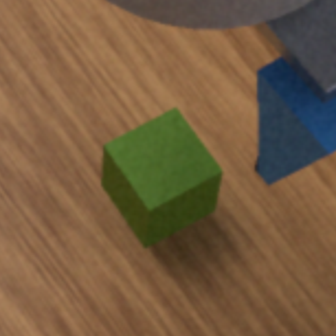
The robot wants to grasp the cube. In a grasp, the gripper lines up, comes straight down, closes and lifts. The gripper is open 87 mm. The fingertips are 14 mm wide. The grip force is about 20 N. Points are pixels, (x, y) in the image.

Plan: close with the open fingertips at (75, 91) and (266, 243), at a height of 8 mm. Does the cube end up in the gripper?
Yes
